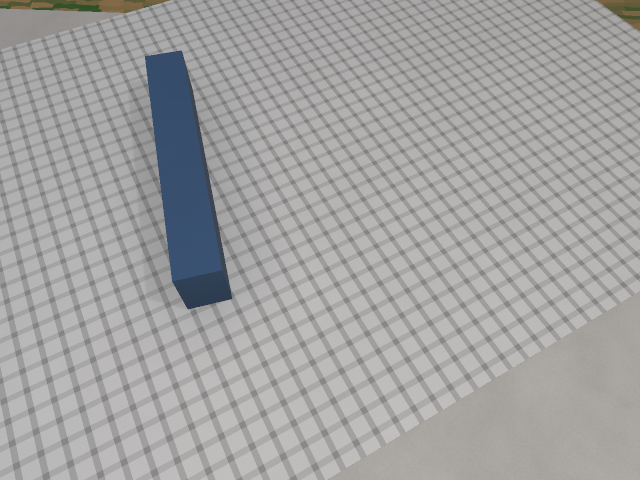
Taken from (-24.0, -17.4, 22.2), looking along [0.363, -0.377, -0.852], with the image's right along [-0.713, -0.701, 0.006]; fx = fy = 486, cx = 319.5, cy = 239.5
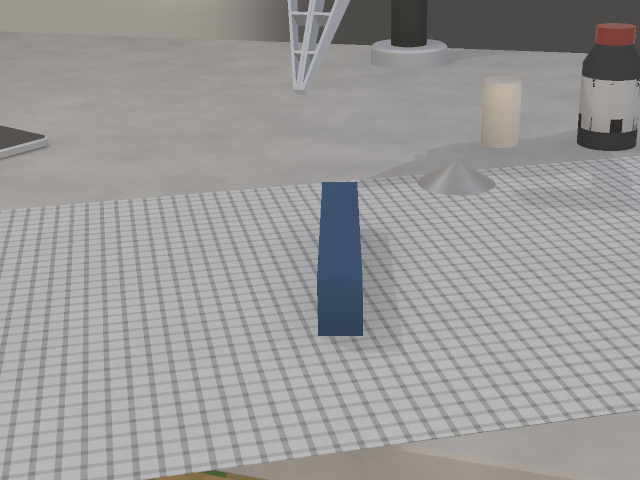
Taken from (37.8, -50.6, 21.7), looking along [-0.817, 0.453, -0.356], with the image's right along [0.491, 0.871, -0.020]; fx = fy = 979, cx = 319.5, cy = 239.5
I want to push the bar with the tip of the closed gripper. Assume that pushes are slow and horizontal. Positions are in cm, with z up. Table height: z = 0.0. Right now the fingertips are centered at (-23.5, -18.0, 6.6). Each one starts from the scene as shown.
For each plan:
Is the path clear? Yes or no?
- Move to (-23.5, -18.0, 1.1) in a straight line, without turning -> Yes
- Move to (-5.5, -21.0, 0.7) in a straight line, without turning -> No
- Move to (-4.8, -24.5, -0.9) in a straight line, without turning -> No
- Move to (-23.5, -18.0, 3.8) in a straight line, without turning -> Yes
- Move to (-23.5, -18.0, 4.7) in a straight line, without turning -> Yes
